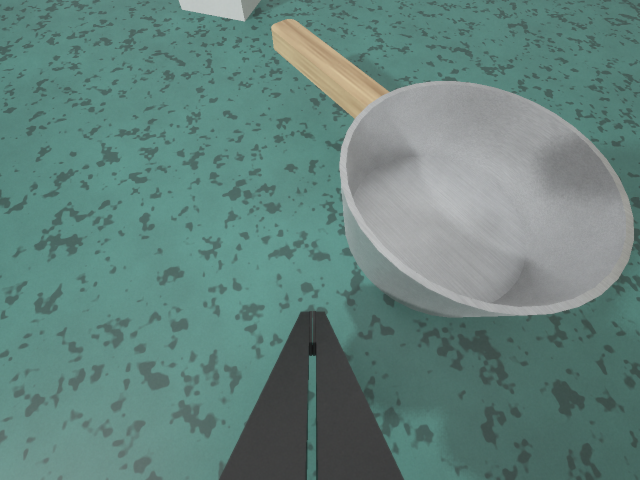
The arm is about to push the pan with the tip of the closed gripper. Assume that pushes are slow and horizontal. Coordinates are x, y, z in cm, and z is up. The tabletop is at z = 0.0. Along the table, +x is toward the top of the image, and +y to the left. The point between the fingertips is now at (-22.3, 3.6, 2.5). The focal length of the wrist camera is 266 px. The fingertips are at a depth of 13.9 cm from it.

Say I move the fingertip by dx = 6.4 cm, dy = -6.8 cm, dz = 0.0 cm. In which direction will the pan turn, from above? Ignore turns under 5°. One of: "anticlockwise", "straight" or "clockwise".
straight

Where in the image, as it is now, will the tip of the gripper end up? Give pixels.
(422, 213)

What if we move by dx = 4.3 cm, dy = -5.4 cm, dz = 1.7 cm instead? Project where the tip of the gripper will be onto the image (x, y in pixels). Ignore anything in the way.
(413, 229)

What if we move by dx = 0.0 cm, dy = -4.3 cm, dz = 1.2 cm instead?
(401, 313)

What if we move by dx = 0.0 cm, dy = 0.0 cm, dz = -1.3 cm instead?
(312, 321)

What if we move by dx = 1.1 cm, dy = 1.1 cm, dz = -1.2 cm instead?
(293, 300)

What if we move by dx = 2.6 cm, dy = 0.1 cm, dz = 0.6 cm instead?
(311, 267)

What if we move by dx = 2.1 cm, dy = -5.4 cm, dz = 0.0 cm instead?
(409, 278)

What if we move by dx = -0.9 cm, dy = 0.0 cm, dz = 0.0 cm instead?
(312, 334)
